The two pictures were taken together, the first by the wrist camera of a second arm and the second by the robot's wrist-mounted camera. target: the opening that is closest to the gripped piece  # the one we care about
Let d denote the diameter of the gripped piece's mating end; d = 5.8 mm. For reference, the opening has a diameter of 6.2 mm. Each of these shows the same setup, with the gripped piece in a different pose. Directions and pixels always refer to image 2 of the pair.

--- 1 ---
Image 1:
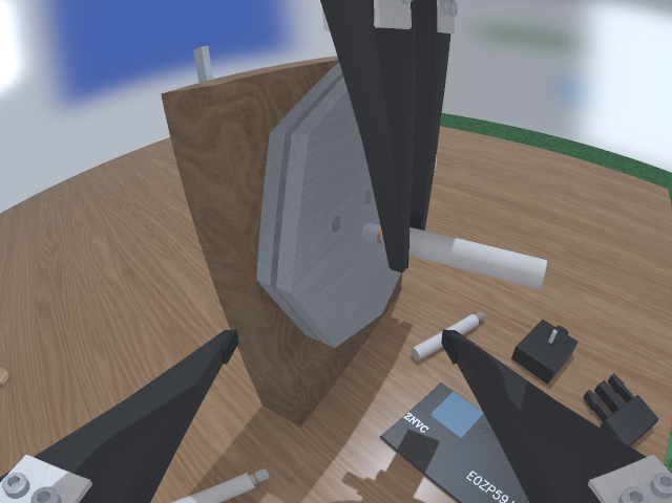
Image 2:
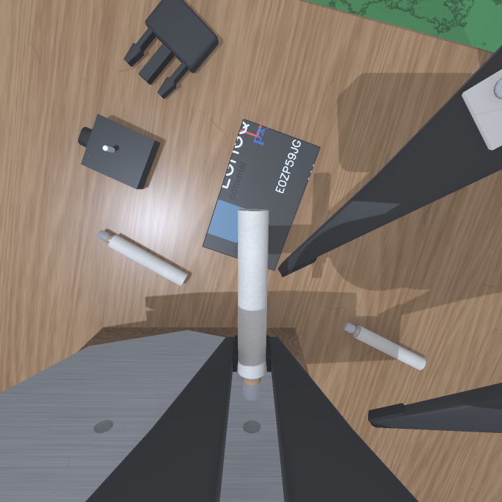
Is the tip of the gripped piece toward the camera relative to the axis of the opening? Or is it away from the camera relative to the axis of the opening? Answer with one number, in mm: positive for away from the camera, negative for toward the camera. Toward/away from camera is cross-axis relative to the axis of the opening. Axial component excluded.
0

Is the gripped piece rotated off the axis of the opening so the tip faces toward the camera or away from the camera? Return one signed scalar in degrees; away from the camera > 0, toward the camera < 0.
0

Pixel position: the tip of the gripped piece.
(251, 396)

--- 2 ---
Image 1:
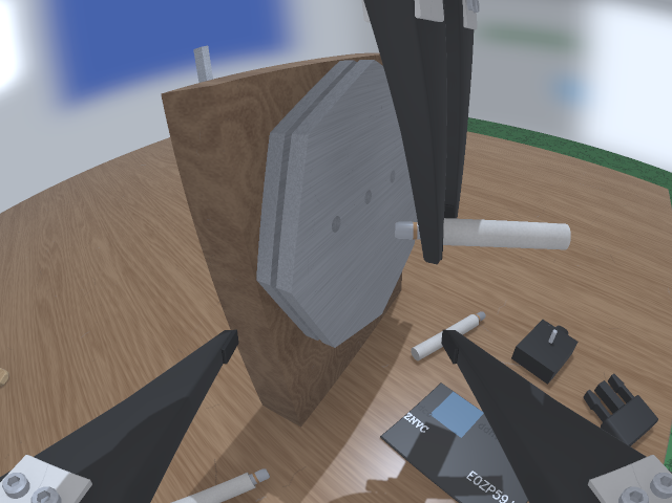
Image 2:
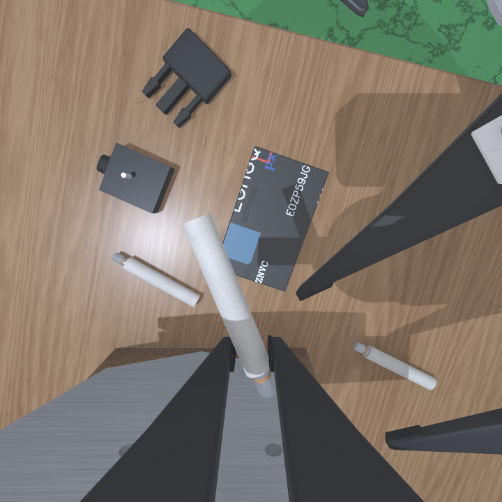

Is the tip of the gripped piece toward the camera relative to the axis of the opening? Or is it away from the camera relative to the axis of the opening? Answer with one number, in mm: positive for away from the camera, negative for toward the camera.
-2

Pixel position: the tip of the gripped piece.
(269, 393)

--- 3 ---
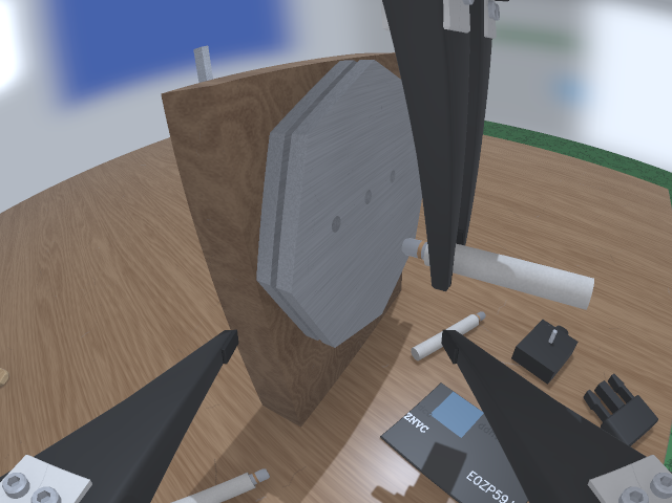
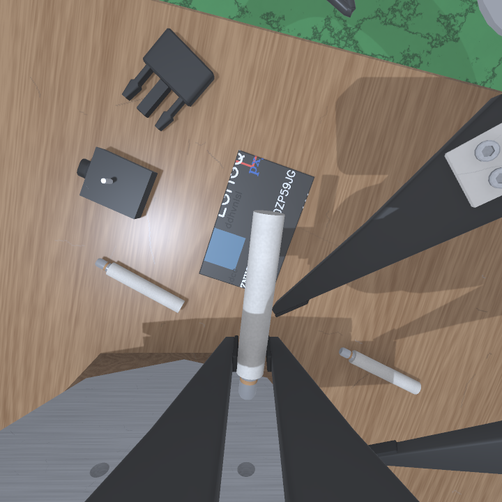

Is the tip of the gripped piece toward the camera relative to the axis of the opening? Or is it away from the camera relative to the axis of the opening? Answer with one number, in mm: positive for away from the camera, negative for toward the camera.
2

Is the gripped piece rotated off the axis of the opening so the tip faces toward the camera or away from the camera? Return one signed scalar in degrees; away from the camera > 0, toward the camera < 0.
4

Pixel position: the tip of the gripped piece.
(246, 395)
